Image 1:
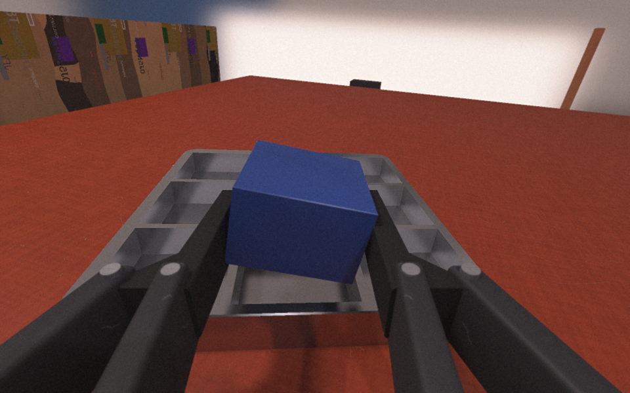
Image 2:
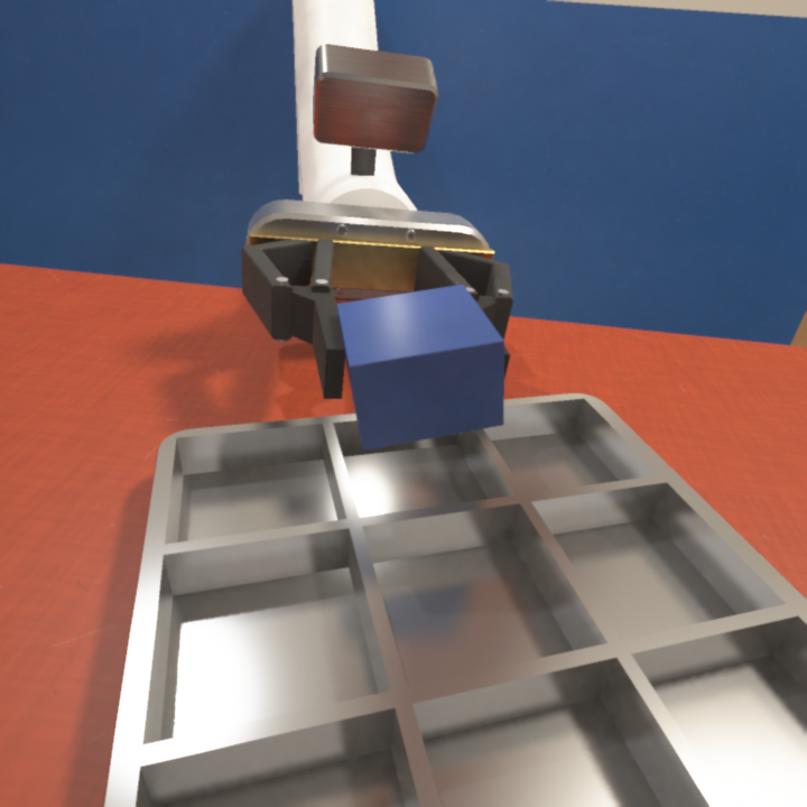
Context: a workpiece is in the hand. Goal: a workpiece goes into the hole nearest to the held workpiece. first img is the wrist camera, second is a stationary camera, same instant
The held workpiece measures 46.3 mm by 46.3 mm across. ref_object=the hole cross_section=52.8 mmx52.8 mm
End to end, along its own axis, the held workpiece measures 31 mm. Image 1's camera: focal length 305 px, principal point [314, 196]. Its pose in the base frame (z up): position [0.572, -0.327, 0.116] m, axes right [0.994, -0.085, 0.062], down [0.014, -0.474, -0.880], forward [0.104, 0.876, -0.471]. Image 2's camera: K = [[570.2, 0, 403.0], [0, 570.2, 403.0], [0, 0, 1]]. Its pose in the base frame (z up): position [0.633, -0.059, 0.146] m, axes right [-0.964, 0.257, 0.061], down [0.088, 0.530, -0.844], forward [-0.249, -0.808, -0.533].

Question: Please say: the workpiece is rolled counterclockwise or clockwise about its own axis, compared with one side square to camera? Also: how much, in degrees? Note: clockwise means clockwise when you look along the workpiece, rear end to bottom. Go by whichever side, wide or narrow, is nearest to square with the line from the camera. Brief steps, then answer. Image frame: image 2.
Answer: Across its bottom, its midline runs from [355, 411] to [483, 389]
Square to the camera, that would run from [354, 405] to [485, 394]
So it's rolled about 9° counterclockwise
Final answer: counterclockwise, 9°
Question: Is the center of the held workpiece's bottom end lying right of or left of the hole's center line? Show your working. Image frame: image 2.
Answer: Bottom at [419, 400], hole at [417, 456]
Gap along the axis ≈ 19.0 mm
Pushed straight in, it lands at [415, 443]
Its miss has a component of 2.7 px left
Scale that way ≈ 2.74 px/mm
Offset = 2.7 / 2.74 = 1.0 mm
Final answer: left
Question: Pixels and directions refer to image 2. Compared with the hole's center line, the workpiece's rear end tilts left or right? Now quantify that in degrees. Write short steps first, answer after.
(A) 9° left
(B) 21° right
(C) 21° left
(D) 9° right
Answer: Bottom at [419, 400]
30 mm back along its center line: [412, 323]
If it were straight, that would be at [426, 322]
The difference has a component of 13.8 px left
At about 3.08 px/mm, that's 13.8 / 3.08 = 4.5 mm
Its rear end leans asin(4.5 / 30) = 9° that way, so its bottom points right
Final answer: A
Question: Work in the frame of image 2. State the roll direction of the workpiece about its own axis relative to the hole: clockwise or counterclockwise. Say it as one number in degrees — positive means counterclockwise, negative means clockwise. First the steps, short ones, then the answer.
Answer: Across its bottom, its midline runs from [355, 411] to [483, 389]
Matched to the hole, that would run from [356, 414] to [481, 386]
So it's rolled about 5° clockwise
Final answer: -5
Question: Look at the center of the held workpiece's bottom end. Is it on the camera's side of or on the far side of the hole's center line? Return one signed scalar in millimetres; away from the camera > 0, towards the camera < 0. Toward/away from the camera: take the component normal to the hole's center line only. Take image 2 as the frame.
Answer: +7.8
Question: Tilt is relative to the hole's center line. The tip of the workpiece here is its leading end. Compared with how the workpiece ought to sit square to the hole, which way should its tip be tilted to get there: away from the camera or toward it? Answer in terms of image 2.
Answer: Toward it
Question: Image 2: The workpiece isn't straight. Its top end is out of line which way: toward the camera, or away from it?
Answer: toward
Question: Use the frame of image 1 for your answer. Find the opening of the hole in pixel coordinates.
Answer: [295, 259]
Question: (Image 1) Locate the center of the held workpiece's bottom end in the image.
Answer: [293, 236]
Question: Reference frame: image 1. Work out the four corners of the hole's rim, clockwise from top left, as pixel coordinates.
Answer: [245, 228], [341, 228], [362, 301], [230, 304]
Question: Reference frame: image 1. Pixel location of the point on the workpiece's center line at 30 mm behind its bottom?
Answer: [308, 173]
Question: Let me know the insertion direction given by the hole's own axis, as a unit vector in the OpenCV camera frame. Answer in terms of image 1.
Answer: [-0.06, 0.88, 0.47]
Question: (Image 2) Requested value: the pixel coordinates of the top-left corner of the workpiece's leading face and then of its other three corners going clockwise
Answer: [348, 378], [466, 358], [503, 425], [362, 451]
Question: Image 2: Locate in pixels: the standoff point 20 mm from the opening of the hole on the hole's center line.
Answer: [421, 409]
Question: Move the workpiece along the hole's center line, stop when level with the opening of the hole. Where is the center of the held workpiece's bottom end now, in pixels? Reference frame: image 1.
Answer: [292, 270]
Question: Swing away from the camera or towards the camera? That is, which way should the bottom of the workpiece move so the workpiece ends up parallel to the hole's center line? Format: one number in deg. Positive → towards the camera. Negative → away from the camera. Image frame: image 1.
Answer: 0
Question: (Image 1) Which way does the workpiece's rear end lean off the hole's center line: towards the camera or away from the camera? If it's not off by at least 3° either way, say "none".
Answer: none
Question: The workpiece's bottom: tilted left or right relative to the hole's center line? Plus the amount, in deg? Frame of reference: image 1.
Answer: left, 9°
